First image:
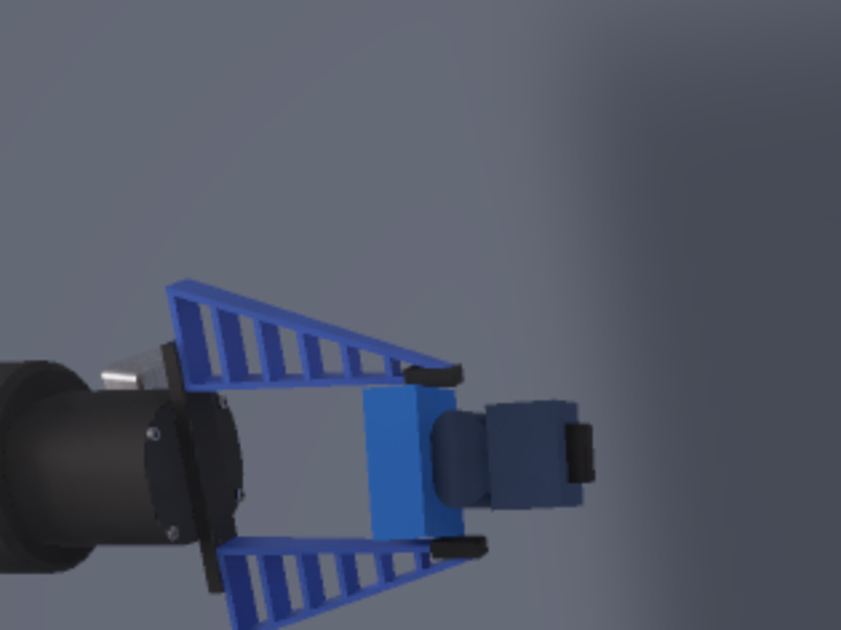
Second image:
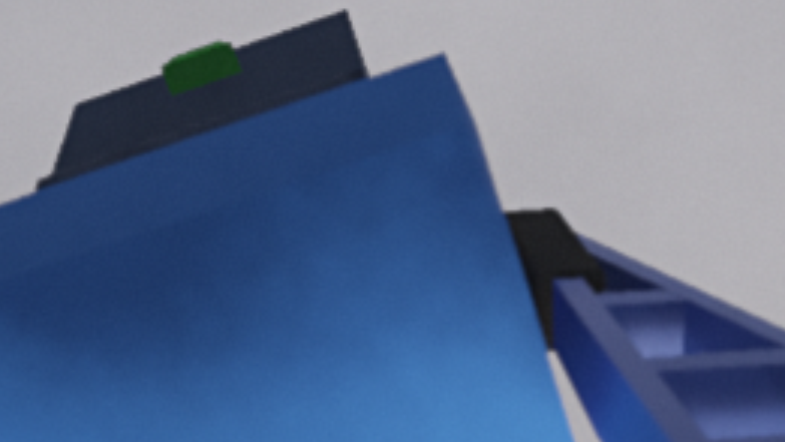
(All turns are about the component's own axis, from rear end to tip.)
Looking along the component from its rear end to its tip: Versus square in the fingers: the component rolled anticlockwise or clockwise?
anticlockwise
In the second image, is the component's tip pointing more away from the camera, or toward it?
away
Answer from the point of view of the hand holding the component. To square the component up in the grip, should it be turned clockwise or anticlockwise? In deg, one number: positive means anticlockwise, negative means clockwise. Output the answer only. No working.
-17
